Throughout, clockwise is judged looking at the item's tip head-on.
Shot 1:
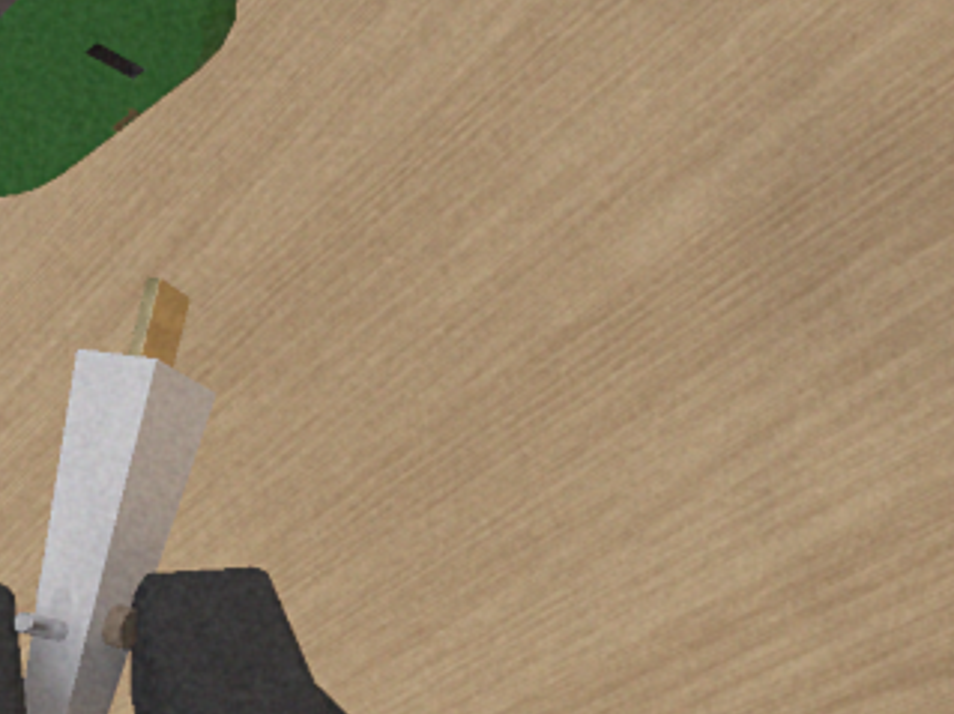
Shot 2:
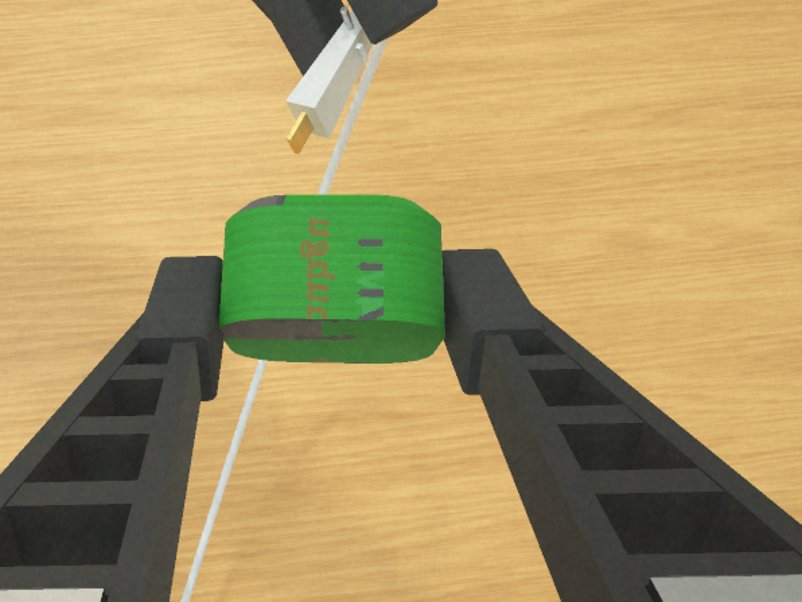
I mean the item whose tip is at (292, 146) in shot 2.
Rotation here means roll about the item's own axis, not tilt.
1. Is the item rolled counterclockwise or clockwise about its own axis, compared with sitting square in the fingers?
Clockwise

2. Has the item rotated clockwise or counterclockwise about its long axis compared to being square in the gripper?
Clockwise
